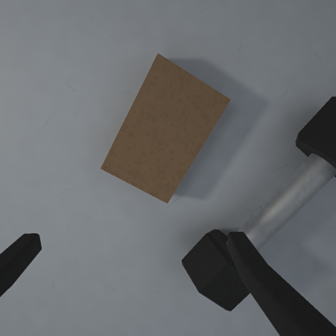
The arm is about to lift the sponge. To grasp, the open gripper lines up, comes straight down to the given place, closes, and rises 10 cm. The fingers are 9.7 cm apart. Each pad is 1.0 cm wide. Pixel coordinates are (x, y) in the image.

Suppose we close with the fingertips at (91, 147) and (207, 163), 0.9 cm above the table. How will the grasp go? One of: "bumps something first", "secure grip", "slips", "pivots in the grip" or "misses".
secure grip
